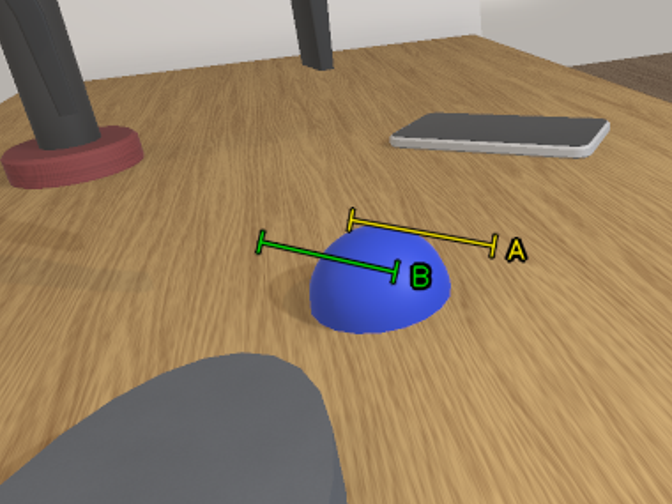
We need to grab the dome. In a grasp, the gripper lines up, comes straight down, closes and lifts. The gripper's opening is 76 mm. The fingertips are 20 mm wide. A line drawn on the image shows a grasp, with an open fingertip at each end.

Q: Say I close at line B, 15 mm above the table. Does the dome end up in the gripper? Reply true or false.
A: false
